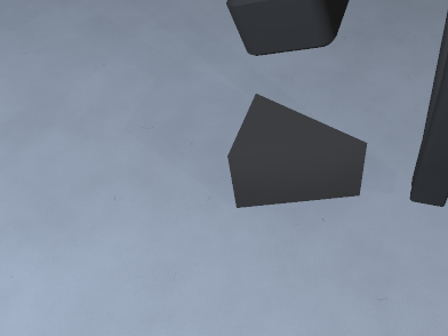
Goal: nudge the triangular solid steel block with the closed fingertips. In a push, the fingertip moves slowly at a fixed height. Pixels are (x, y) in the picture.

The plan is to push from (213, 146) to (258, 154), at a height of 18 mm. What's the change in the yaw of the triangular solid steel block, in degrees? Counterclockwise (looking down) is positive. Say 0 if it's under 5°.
0
